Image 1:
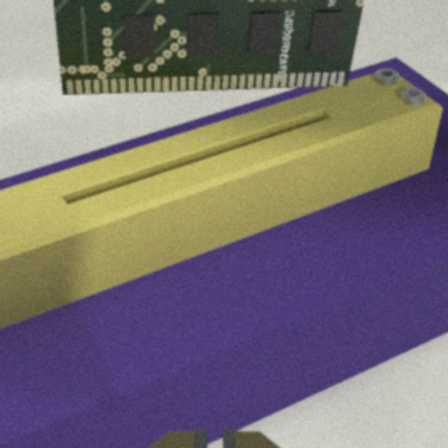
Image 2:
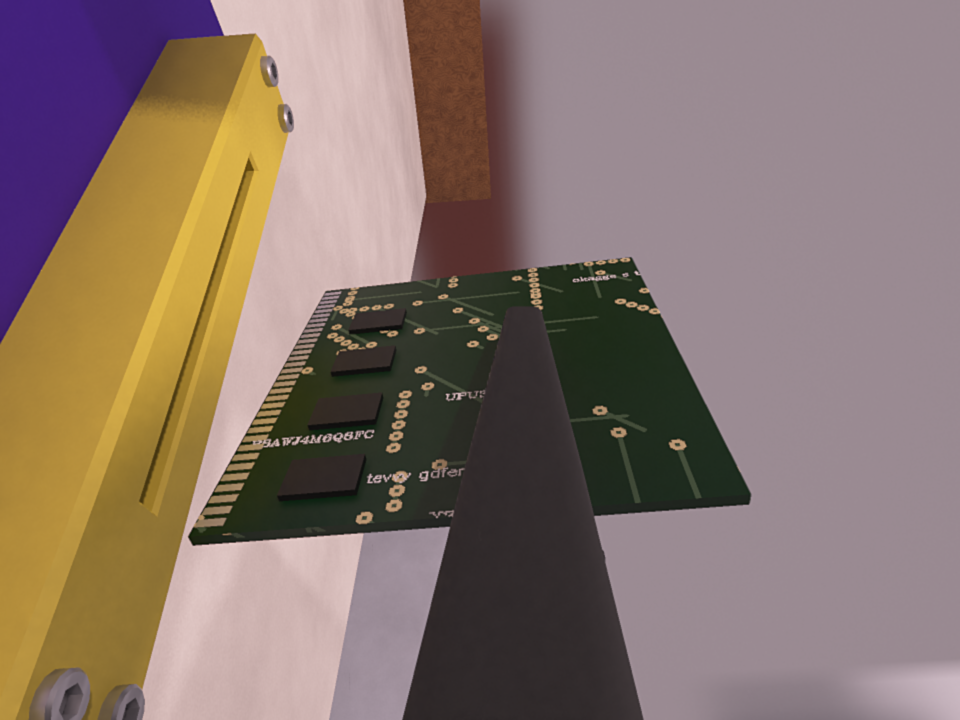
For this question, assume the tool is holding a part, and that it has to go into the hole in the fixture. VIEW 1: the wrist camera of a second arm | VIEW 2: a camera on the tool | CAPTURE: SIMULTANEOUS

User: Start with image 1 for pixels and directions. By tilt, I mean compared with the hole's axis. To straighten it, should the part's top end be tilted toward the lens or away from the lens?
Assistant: Away from the lens, 3 degrees.

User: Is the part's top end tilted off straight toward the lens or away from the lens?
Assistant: Toward the lens, 3 degrees.

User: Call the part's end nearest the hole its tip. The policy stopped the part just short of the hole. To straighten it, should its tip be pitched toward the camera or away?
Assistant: Its tip should be pitched toward the camera.

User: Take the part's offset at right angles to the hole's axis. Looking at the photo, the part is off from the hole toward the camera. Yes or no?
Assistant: No

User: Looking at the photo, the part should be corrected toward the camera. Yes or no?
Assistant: Yes

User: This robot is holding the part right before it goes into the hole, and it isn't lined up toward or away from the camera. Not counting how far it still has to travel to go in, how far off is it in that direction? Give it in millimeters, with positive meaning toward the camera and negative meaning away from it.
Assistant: -15 mm

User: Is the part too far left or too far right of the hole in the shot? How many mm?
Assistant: Right, 1 mm

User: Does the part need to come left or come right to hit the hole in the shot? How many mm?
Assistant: Left, 1 mm

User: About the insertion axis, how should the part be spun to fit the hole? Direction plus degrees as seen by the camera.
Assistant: CCW 22°

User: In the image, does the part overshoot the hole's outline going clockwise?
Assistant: Yes.

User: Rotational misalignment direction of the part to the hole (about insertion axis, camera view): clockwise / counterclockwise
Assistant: clockwise

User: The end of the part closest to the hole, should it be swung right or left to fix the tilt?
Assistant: It should be swung right.

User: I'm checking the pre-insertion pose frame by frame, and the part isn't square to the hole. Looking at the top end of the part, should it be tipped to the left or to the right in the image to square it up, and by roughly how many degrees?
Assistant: To the left, about 2°
